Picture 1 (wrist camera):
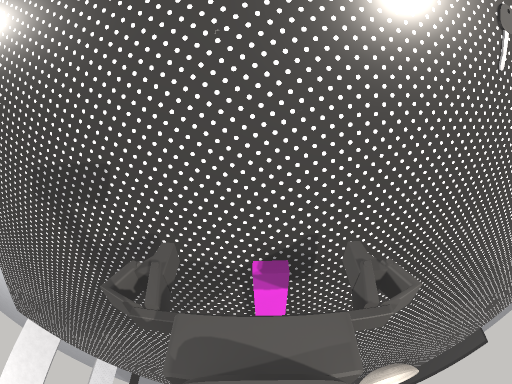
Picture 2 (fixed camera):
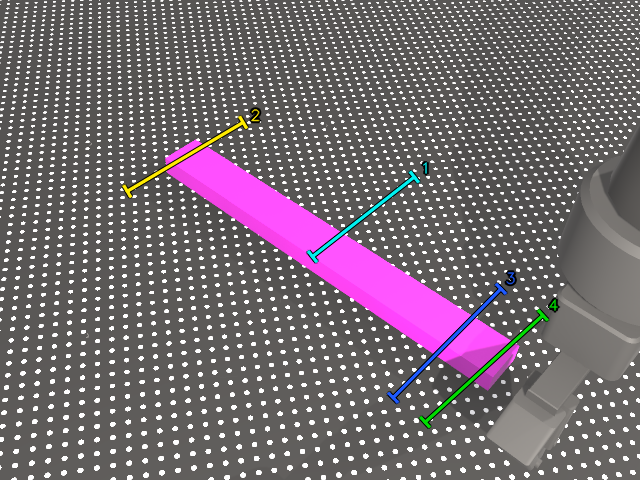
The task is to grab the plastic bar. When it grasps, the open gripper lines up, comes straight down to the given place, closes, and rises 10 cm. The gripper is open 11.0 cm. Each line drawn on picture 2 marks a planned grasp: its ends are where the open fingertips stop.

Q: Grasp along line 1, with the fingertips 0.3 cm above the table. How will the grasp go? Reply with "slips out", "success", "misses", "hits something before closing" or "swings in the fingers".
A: hits something before closing
